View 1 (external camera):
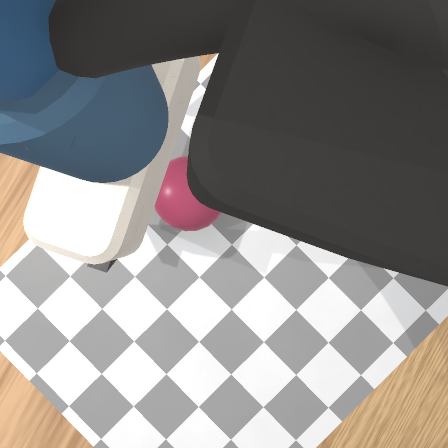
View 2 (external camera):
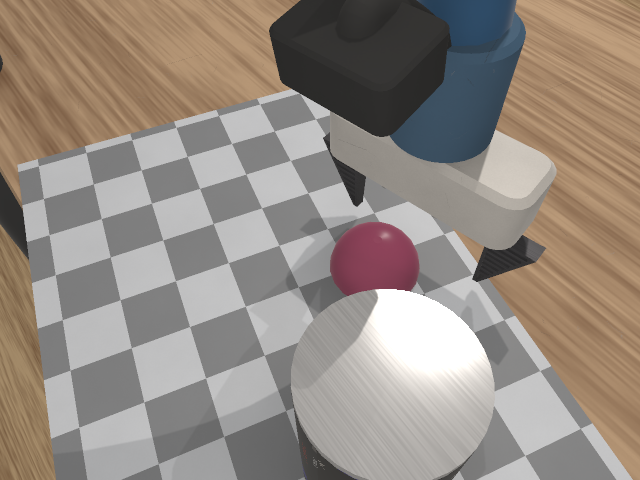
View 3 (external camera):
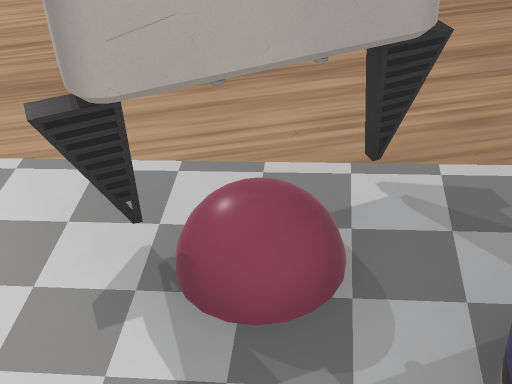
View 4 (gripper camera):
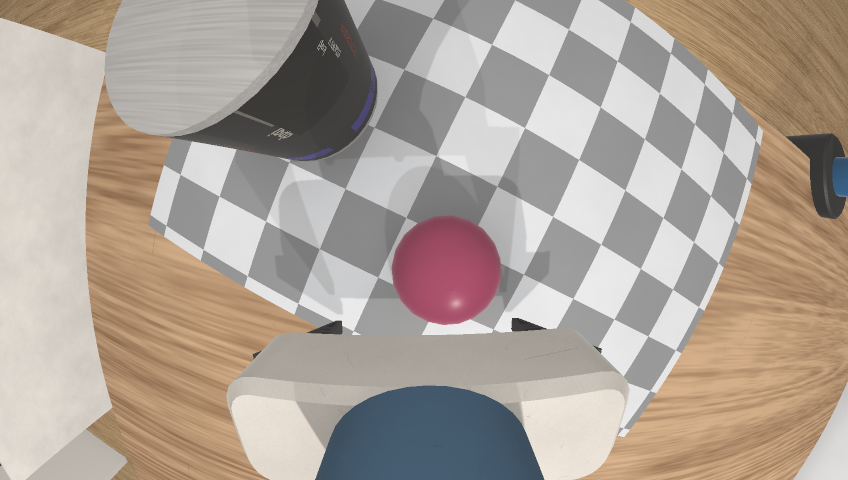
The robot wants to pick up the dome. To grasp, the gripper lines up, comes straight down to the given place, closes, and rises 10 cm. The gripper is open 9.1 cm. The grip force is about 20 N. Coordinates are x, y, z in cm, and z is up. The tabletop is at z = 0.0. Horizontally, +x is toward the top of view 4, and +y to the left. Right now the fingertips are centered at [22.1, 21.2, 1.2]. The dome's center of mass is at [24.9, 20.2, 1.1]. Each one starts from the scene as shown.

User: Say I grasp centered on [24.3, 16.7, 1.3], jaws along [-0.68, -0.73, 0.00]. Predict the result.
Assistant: A finger hits the dome on the way in.

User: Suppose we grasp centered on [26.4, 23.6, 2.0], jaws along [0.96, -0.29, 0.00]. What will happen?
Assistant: The fingers miss it, and close on air.

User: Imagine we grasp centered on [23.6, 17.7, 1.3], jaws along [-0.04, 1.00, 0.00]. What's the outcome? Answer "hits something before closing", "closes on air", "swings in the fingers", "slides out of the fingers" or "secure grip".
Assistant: hits something before closing

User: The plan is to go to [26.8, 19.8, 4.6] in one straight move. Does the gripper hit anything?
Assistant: No

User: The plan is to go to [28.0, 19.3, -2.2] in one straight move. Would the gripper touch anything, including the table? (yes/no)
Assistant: yes

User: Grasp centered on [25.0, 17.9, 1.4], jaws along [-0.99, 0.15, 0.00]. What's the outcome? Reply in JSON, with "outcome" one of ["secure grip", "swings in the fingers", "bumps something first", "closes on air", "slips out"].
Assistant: {"outcome": "slips out"}

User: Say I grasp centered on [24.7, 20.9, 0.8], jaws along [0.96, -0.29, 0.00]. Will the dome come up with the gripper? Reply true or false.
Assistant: true
